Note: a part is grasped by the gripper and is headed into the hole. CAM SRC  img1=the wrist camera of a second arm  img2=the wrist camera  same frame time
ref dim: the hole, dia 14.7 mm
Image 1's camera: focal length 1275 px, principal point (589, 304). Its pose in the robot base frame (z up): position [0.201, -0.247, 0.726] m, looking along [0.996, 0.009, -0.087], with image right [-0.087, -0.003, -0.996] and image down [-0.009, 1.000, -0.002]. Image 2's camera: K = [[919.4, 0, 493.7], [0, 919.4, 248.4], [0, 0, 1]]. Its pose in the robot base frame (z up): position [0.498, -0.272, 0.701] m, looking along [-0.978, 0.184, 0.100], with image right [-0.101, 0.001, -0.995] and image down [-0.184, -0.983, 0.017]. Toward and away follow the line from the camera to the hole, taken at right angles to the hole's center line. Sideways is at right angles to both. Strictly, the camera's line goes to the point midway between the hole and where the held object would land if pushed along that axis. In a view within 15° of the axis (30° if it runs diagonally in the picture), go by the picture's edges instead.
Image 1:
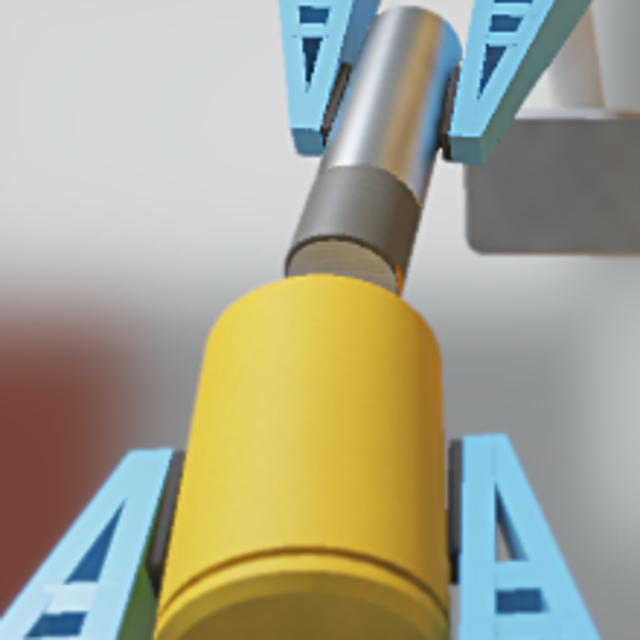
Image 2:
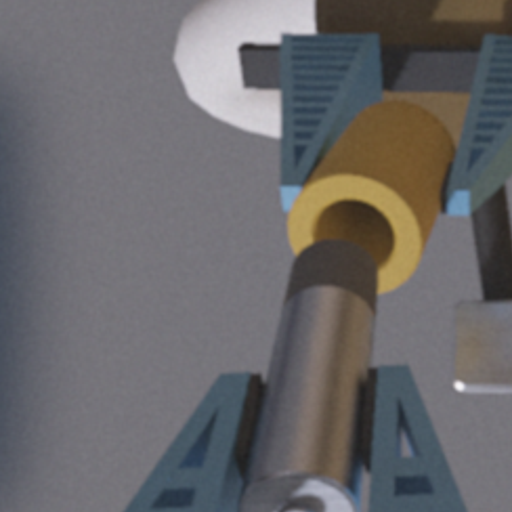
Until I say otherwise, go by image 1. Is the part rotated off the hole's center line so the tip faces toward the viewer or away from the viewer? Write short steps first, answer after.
Tip at (342, 281)
50 mm back along its center line: (414, 46)
If it were straight, that would be at (355, 71)
The difference has a component of 33.7 px toward the viewer
At about 6.07 px/mm, that's 33.7 / 6.07 = 5.6 mm
Its tail end leans asin(5.6 / 50) = 6° that way, so its tip points away from the viewer
So: Away
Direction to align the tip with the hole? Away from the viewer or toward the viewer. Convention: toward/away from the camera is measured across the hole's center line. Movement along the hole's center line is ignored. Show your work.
Image 1: tip at (342, 281), hole at (325, 363)
Image 2: tip at (335, 274), hole at (354, 236)
Let g be the gap along the axis, d the offset away from image 1's camera, and s the offset to the right in image 1
s ≈ 1.4 mm
In image 1 it looks 9.8 mm out along the axis: 0.67 g - 0.74 d + 0.01 s = 9.8
In image 2 it looks 0.2 mm across the axis (right is positive): -0.64 d + 0.77 s = 0.2
Solving: g = 16.1 mm, d = 1.4 mm
So: Toward
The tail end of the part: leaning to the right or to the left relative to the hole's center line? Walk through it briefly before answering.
Tip at (342, 281)
50 mm back along its center line: (414, 46)
If it were straight, that would be at (355, 71)
The difference has a component of 57.0 px to the right
At about 6.92 px/mm, that's 57.0 / 6.92 = 8.2 mm
Its tail end leans asin(8.2 / 50) = 9° that way, so its tip points to the left
So: Right
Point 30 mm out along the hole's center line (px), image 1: (336, 203)
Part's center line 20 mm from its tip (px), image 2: (323, 353)
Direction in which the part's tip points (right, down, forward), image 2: [-0.06, -0.55, 0.84]
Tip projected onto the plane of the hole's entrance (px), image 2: (360, 229)
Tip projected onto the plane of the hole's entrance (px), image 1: (337, 373)
